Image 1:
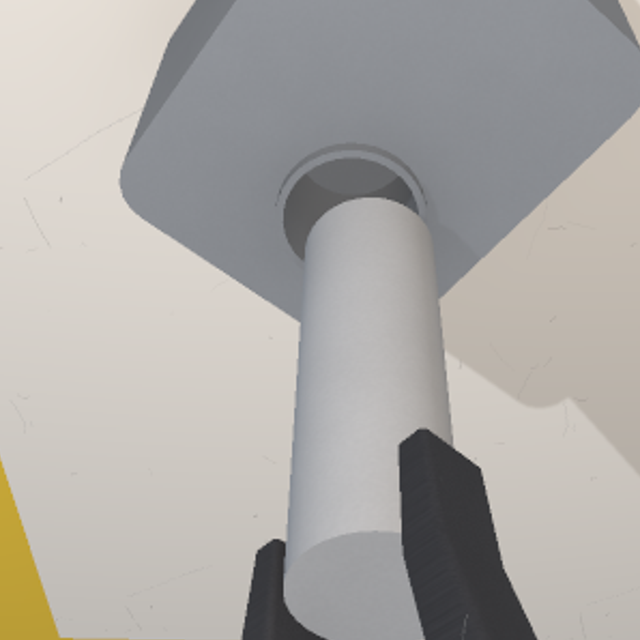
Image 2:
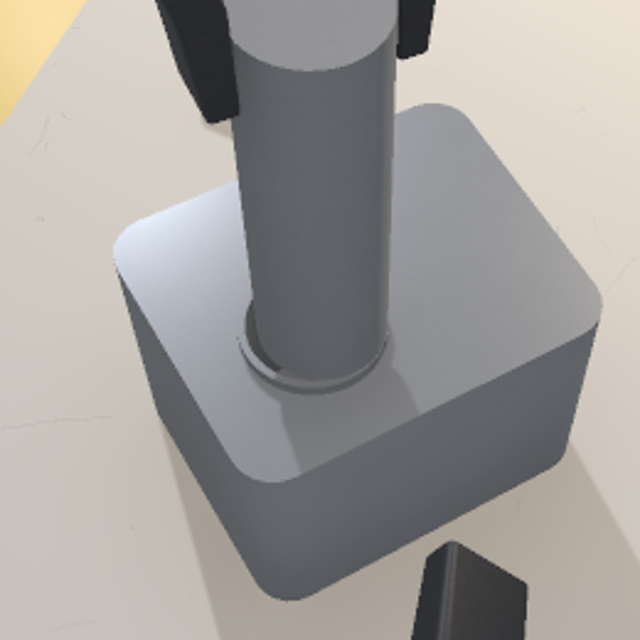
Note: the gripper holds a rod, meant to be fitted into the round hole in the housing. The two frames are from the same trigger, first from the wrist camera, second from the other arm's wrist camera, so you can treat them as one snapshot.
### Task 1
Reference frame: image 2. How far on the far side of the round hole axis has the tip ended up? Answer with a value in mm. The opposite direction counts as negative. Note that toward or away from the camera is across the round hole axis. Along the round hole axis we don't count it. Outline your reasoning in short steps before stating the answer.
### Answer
Image 2: tip at [322, 323], round hole at [312, 323]
Image 1: tip at [369, 255], round hole at [350, 221]
Let g be the gap along the axis, d the offset away from image 2's camera, and s the offset to the right in image 2
s ≈ 1.9 mm
In image 2 it looks -0.2 mm out along the axis: 0.55 g + 0.84 d - 0.01 s = -0.2
In image 1 it looks 6.5 mm out along the axis: 0.5 g - 0.77 d - 0.39 s = 6.5
Solving: g = 7.0 mm, d = -4.8 mm
Answer: -4.8

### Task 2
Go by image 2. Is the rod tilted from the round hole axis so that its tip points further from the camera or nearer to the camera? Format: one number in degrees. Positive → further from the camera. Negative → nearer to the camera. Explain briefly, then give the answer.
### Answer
If it were straight, the rod would be seen about 33° from end-on
It's seen about 32° from end-on
Its rear end leans 33 - 32 = 1° nearer to the camera, so its tip points further from the camera
Answer: 1

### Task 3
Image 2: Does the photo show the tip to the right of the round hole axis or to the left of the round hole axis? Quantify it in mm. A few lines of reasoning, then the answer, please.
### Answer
Tip at [322, 323], round hole at [312, 323]
Gap along the axis ≈ 7.0 mm
Pushed straight in, it lands at [323, 342]
Its miss has a component of 9.5 px to the right
Scale that way ≈ 5.05 px/mm
Offset = 9.5 / 5.05 = 1.9 mm
Answer: 1.9 mm right

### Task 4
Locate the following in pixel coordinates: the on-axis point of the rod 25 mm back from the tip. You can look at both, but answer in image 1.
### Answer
[370, 332]

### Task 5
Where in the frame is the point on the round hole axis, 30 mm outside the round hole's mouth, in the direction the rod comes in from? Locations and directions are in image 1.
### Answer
[347, 308]

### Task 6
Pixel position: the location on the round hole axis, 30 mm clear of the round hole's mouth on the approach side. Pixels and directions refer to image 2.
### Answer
[306, 232]

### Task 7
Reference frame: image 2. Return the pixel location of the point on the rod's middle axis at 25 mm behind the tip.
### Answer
[319, 248]

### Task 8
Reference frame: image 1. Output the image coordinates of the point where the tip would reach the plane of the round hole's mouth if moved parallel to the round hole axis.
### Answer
[369, 236]
